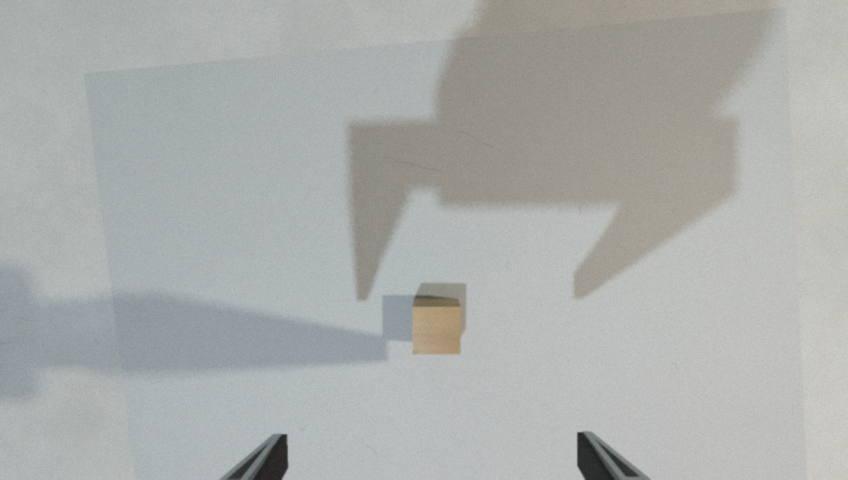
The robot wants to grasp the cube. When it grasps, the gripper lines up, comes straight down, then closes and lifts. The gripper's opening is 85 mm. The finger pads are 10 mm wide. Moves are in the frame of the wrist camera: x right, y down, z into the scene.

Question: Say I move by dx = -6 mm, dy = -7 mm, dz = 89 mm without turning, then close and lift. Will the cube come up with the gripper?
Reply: No
